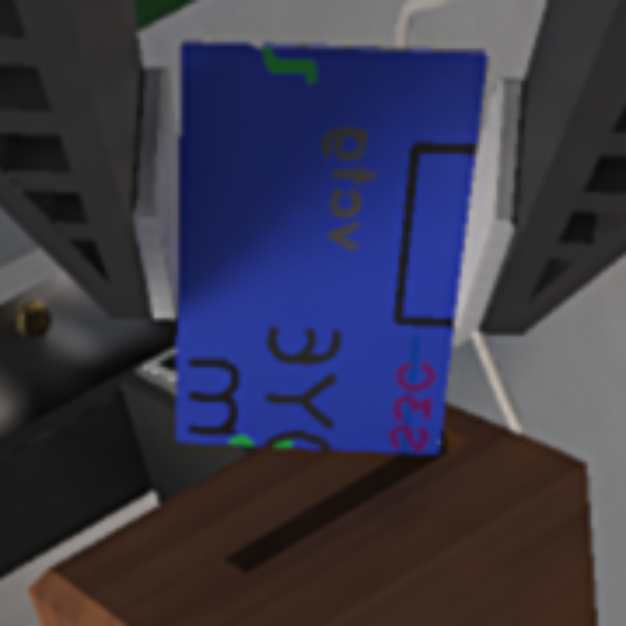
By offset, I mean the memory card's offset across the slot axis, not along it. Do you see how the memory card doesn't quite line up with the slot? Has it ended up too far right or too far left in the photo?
It's ended up too far left.
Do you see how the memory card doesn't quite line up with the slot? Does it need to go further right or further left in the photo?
It needs to go further right.
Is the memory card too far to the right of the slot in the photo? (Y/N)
N
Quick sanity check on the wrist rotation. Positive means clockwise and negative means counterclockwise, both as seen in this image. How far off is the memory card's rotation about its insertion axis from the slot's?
37°
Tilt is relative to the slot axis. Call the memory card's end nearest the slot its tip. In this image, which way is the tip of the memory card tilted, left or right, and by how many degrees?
Left, 15 degrees
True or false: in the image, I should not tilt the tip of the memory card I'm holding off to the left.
True
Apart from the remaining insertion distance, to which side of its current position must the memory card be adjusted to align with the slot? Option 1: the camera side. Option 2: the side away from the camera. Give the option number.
1
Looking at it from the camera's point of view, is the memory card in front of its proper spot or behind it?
behind
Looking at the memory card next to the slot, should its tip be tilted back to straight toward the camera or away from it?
Its tip should be tilted back away from the camera.
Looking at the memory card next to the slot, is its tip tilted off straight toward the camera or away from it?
Its tip is tilted off toward the camera.
